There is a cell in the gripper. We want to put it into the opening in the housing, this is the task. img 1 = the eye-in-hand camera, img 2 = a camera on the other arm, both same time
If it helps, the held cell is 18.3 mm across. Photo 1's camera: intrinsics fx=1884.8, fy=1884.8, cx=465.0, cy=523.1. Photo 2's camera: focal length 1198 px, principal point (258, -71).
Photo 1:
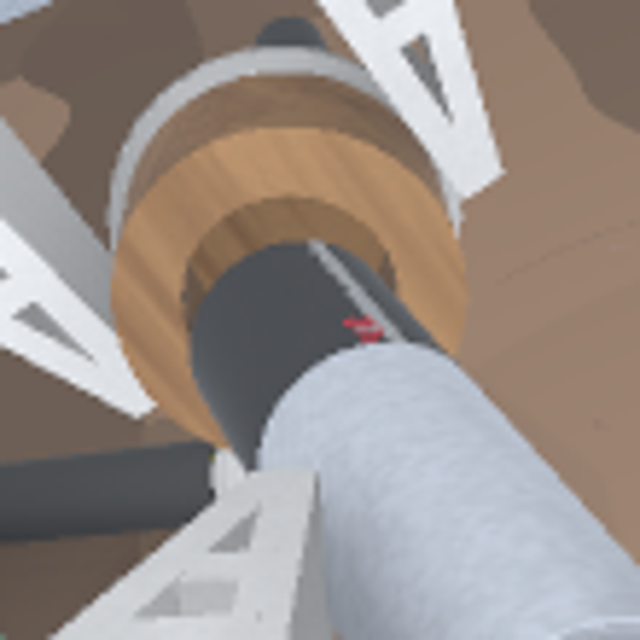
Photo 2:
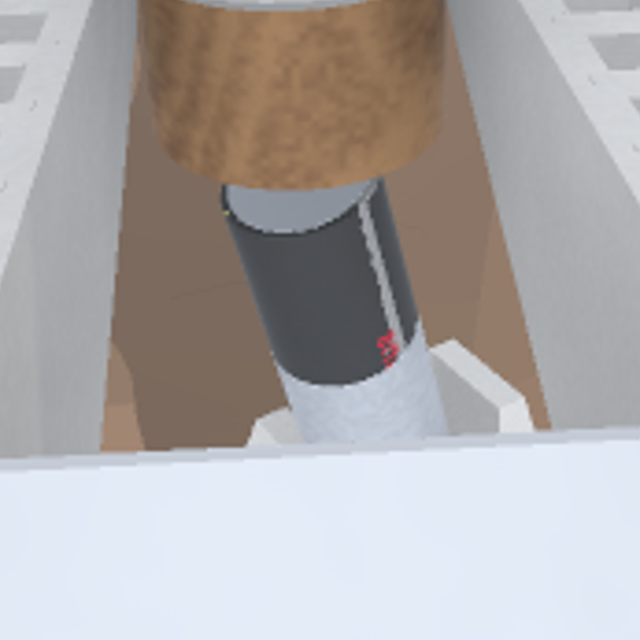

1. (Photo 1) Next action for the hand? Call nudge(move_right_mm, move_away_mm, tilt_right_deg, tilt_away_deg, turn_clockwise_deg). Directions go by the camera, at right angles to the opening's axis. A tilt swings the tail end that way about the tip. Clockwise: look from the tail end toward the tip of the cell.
nudge(0.0, -0.4, -14, -1, 0)
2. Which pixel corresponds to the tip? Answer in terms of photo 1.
(293, 341)
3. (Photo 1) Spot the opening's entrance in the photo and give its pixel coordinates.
(291, 300)
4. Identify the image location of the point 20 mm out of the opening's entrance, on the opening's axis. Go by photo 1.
(296, 389)
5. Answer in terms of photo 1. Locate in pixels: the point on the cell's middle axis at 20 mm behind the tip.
(362, 436)
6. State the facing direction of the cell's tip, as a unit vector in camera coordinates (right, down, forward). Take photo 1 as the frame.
[-0.34, -0.45, 0.83]
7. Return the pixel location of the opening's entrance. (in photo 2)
(297, 111)
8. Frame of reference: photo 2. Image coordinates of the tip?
(298, 177)
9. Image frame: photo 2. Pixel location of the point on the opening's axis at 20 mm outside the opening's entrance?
(304, 266)
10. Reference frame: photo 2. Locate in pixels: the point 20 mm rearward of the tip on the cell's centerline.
(336, 304)
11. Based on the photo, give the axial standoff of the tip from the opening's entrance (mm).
9
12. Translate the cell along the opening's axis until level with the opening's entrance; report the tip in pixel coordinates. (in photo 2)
(295, 109)
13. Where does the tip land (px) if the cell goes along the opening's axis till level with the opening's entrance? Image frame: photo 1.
(291, 305)
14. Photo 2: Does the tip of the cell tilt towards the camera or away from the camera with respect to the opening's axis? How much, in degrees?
9° towards
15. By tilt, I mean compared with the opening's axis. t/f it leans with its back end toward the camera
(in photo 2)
false
